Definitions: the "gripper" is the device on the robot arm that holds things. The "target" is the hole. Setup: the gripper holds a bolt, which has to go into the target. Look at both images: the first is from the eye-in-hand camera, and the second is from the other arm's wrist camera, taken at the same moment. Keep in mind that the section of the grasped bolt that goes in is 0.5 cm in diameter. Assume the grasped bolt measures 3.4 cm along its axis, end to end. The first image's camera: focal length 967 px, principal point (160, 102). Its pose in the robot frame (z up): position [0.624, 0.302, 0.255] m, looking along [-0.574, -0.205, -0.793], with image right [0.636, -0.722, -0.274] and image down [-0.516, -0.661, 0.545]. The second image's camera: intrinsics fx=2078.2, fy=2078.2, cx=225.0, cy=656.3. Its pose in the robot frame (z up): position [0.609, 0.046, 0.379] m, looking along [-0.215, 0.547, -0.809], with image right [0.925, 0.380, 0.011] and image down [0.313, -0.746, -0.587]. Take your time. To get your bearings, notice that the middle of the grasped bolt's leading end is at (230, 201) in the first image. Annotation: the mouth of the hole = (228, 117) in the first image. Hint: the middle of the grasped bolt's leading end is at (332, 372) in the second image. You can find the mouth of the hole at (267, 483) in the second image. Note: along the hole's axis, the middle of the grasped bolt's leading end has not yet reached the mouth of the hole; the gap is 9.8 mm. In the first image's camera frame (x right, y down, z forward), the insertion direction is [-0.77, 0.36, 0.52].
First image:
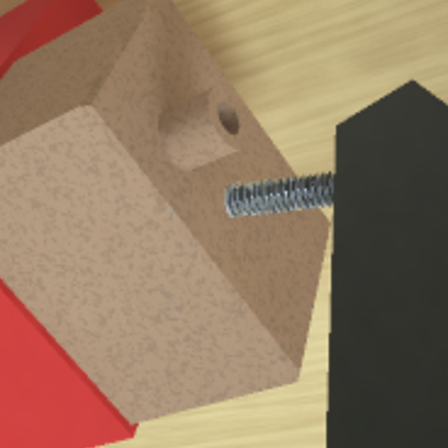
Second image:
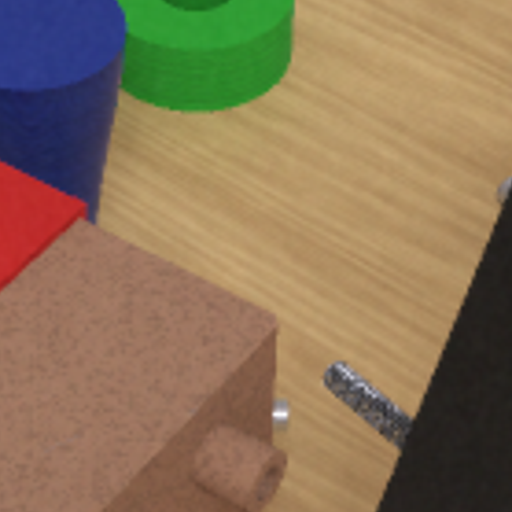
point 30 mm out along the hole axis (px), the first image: (381, 50)
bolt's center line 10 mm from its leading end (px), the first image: (296, 193)
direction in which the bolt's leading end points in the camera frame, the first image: [-0.90, 0.15, 0.42]
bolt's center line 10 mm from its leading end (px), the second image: (377, 410)
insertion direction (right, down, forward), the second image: [-0.82, -0.46, 0.33]
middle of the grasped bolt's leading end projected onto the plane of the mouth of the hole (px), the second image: (279, 346)
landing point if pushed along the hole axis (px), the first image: (177, 221)
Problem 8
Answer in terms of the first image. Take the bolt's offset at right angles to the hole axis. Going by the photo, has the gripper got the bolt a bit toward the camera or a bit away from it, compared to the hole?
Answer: A bit toward the camera, 28 mm.
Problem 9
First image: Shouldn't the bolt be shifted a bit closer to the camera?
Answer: No
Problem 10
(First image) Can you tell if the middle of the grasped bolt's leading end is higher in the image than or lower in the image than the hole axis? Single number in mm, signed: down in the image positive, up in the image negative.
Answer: +12
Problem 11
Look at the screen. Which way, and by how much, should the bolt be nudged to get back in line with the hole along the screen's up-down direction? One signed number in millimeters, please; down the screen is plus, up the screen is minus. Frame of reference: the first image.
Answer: -12 mm
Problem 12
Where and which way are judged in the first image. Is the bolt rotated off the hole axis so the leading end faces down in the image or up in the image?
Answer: up
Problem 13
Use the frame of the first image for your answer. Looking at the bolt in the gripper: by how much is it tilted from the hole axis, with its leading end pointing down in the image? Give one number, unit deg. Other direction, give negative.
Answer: -13.6
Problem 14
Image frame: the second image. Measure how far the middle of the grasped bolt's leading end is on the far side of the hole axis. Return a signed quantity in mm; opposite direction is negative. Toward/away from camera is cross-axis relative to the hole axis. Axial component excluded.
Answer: -23
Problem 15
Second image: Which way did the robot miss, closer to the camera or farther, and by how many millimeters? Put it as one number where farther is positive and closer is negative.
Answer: -23 mm
